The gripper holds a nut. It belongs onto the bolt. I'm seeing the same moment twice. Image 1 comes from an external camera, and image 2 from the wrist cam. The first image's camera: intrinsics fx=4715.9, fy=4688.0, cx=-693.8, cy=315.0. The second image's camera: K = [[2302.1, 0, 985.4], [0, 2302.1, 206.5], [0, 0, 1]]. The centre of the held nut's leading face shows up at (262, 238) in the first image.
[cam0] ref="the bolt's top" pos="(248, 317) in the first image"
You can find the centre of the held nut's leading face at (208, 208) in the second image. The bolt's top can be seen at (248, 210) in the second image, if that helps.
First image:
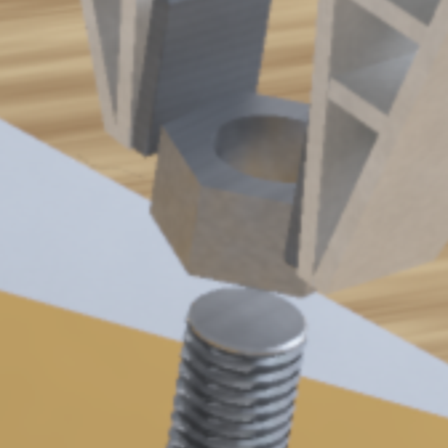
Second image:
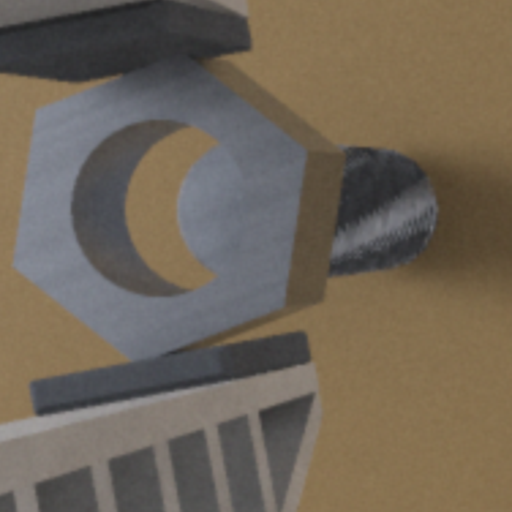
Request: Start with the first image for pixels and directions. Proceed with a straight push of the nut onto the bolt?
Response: Yes. It's lined up and straight, so slide it straight on.
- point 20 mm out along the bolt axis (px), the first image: (283, 105)
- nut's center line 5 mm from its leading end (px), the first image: (271, 186)
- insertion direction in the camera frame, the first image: [-0.03, 0.84, 0.55]
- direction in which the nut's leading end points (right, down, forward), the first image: [-0.03, 0.84, 0.55]
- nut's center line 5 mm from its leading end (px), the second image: (180, 208)
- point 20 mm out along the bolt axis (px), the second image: (135, 210)
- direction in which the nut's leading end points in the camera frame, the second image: [0.00, 0.00, 1.00]
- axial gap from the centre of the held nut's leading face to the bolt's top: 8 mm
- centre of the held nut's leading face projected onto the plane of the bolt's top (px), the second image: (248, 208)
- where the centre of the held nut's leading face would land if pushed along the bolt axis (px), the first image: (249, 318)
